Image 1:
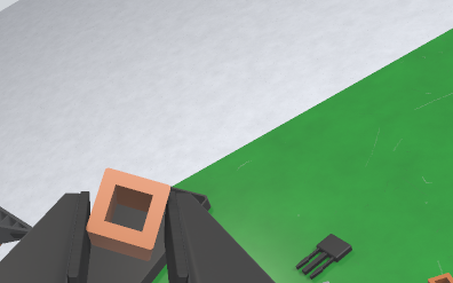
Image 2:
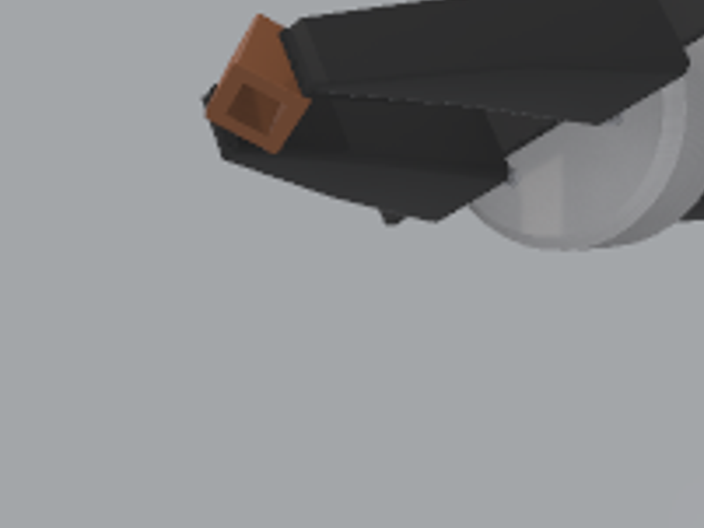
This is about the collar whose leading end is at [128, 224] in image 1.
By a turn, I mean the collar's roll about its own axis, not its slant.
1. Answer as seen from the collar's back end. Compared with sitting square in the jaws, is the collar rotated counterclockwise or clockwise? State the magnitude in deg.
Clockwise, 17 deg

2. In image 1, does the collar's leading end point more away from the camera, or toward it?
Away

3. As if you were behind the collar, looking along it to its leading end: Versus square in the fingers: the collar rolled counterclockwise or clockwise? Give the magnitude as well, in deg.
Clockwise, 17 deg
